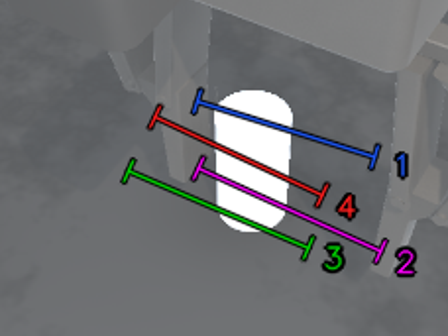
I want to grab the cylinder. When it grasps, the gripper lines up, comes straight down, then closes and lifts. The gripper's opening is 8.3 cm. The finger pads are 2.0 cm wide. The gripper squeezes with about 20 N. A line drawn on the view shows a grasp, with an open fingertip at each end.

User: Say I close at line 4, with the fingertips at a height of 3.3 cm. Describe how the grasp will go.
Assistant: It's held firmly, and lifts cleanly.
